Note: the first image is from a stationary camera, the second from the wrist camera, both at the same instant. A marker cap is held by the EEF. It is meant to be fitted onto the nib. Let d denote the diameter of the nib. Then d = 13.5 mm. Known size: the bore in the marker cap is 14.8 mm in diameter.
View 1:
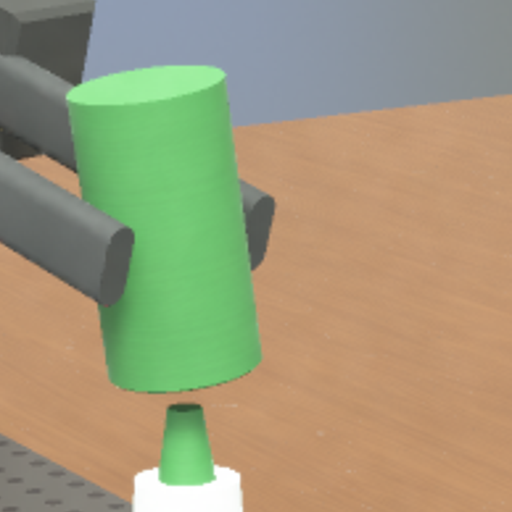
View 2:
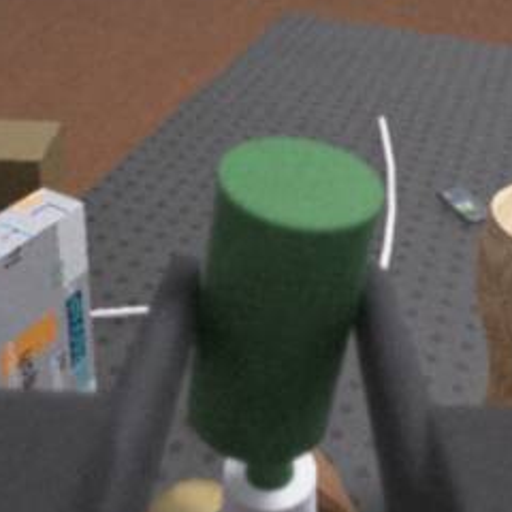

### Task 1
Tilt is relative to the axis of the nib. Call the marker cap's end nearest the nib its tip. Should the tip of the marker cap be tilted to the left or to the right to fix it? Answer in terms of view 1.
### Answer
The tip should be tilted to the left.
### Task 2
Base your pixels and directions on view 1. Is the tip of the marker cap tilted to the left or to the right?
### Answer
The tip is tilted to the right.
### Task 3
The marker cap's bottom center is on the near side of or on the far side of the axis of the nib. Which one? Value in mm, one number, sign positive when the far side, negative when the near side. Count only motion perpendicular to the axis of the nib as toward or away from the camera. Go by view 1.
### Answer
+2.4
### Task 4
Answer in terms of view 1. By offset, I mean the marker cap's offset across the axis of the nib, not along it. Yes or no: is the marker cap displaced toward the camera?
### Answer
No
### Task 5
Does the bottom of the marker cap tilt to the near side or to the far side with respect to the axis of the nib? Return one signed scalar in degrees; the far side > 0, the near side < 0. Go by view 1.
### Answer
+3.3
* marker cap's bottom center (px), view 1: x=185, y=368
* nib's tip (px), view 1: x=184, y=407
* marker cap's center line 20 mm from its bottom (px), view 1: x=162, y=201
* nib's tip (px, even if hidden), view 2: x=272, y=421
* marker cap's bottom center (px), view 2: x=258, y=406
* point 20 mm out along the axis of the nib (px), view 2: x=277, y=294
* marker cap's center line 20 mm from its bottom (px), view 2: x=282, y=279
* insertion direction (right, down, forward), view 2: [-0.05, 0.91, 0.40]
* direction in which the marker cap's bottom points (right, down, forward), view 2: [-0.16, 0.89, 0.43]
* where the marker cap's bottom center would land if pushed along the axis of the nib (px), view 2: x=257, y=430
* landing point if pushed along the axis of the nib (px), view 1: x=186, y=402
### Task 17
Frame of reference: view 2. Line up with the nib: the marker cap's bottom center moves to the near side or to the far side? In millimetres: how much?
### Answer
1.5 mm to the far side
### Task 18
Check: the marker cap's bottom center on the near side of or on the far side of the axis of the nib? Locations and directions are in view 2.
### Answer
near side
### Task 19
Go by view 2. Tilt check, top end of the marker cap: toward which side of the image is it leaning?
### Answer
Right
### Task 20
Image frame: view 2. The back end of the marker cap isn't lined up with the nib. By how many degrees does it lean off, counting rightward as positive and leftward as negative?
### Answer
+6.5°
